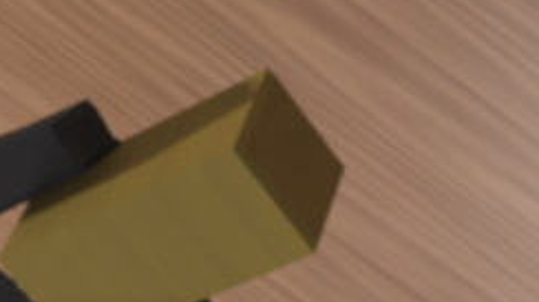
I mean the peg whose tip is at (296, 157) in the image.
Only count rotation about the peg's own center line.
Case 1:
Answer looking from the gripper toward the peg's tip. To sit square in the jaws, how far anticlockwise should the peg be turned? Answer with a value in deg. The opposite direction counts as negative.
15
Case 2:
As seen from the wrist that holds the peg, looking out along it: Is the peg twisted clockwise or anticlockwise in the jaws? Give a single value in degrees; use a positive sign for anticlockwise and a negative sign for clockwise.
-15
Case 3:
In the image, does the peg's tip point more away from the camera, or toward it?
toward
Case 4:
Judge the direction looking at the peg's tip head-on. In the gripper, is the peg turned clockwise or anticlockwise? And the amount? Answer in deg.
15° anticlockwise
